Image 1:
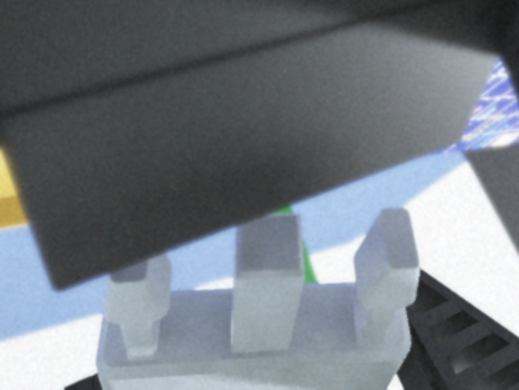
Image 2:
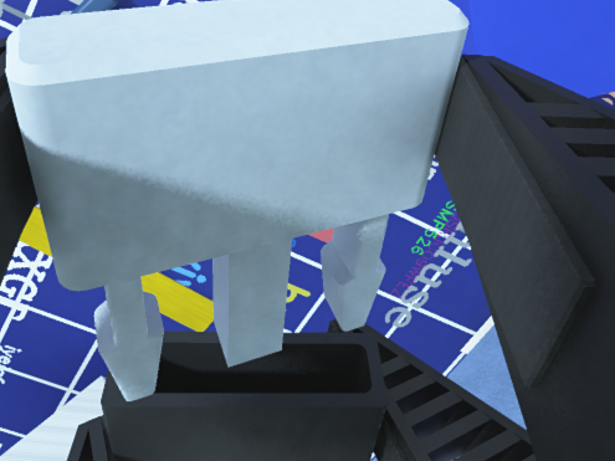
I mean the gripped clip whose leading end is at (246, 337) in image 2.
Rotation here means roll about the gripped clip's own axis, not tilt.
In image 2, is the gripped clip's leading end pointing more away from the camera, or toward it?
Away
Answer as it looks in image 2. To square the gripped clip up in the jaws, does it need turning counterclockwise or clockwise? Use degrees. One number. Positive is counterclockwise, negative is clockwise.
-20
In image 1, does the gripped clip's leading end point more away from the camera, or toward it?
Toward
